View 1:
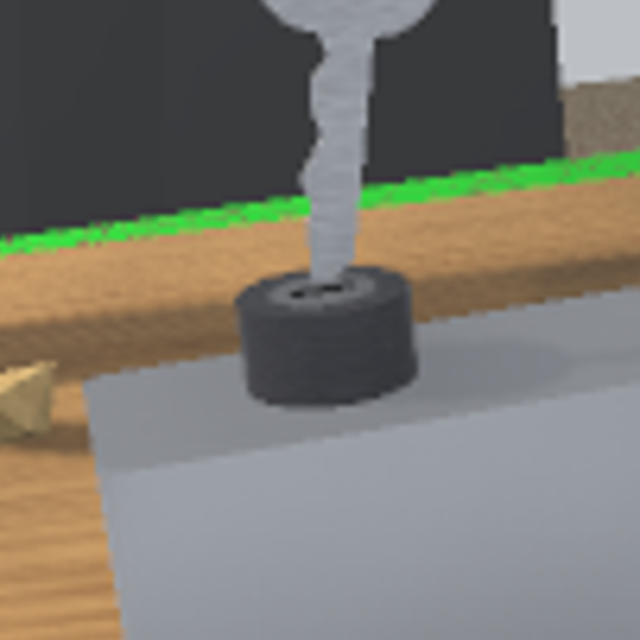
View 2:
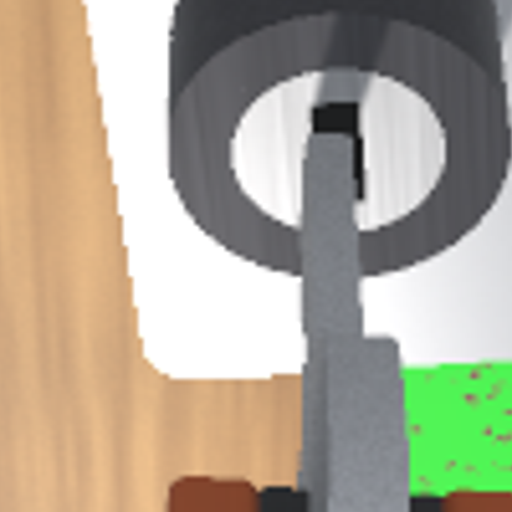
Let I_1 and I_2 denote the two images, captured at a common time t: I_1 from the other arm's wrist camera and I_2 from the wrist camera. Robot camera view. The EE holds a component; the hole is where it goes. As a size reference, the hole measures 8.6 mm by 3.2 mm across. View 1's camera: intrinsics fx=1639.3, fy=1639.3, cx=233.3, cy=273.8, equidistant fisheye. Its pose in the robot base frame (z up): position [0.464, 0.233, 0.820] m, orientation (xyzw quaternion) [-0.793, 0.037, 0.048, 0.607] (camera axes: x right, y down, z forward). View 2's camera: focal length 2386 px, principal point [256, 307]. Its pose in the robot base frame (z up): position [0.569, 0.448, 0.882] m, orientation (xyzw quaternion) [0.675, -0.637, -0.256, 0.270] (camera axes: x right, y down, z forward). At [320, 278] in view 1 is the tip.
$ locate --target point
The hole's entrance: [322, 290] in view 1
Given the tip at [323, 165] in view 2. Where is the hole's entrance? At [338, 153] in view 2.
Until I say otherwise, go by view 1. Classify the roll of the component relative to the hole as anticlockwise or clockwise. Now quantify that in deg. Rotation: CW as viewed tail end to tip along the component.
Clockwise, 10 deg

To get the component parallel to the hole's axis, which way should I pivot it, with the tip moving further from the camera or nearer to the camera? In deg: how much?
Further, 1 deg

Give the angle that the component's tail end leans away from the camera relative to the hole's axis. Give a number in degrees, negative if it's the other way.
1

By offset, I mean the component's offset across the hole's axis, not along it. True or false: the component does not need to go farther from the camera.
True

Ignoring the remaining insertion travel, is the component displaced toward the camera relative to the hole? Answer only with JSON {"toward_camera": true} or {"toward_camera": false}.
{"toward_camera": false}
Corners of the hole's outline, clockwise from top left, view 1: [287, 292], [351, 281], [357, 288], [292, 298]
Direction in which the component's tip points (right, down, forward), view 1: [-0.07, 0.97, 0.25]
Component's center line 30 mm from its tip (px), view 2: [333, 432]
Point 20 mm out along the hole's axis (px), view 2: [346, 368]
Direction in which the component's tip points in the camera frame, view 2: [0.00, -0.54, 0.84]
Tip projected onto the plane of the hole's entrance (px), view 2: [322, 153]
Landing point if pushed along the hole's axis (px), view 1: [321, 287]

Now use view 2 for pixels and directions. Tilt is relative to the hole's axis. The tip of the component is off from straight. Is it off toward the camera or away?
away
